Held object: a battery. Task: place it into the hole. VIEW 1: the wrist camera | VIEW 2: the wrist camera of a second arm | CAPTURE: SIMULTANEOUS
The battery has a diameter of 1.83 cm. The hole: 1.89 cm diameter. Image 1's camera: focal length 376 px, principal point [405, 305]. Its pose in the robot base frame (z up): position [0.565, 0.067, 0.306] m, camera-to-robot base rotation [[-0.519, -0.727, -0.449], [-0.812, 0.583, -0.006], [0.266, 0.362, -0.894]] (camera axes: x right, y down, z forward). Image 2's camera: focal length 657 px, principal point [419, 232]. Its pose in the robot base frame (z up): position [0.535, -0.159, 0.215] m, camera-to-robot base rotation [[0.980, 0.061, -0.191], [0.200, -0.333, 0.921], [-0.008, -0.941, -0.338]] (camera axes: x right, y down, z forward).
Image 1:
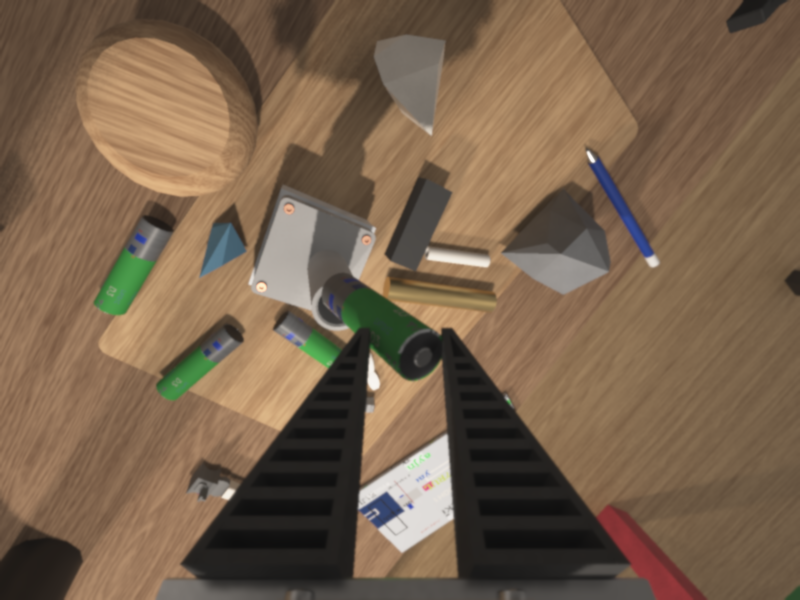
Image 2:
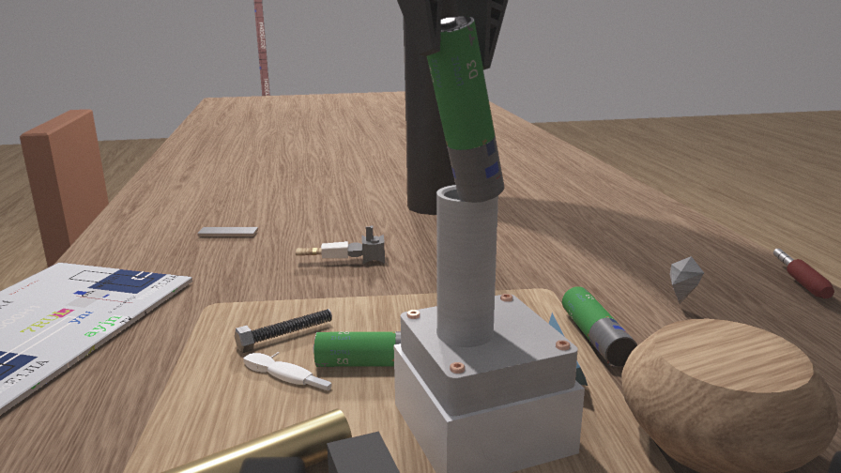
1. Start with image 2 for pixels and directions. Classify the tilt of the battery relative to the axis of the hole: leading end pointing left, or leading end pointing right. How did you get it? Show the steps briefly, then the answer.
Leading end at [481, 191]
50 mm back along its center line: [456, 67]
If it were straight, that would be at [484, 58]
The difference has a component of 28.1 px left
At about 2.82 px/mm, that's 28.1 / 2.82 = 10.0 mm
Its rear end leans asin(10.0 / 50) = 12° that way, so its leading end points right
=> Right

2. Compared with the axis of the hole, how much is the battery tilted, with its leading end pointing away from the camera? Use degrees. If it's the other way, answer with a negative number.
12

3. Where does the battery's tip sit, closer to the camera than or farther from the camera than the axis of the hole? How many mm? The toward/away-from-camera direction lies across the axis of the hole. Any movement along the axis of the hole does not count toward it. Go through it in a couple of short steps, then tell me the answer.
Image 2: leading end at [481, 191], hole at [467, 192]
Image 1: leading end at [340, 292], hole at [338, 306]
Let g be the gap along the axis, d the offset away from image 2's camera, and s the offset to the right in image 2
s ≈ 5.4 mm
In image 2 it looks 0.7 mm out along the axis: 0.96 g + 0.28 d = 0.7
In image 1 it looks 2.7 mm across the axis (right is positive): -0.88 d - 0.47 s = 2.7
Solving: g = 2.5 mm, d = -6.0 mm
=> Closer, 6.0 mm
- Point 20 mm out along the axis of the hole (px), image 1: [343, 324]
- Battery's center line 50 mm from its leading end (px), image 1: [397, 337]
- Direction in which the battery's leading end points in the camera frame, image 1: [-0.53, -0.34, 0.78]
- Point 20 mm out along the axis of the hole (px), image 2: [468, 143]
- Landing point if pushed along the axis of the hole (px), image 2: [481, 197]
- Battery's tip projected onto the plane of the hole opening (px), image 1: [340, 290]

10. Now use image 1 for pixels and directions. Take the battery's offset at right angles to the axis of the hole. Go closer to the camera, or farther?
Farther.

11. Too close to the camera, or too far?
Too close.
